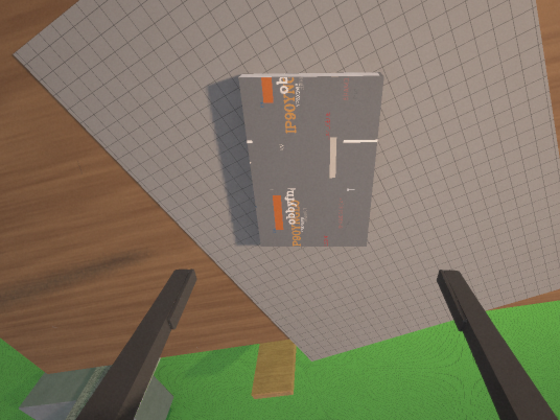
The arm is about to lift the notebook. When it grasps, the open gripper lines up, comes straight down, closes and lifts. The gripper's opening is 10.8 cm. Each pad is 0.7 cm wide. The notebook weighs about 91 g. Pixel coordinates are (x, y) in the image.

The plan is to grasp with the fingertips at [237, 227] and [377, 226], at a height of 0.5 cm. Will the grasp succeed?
Yes.
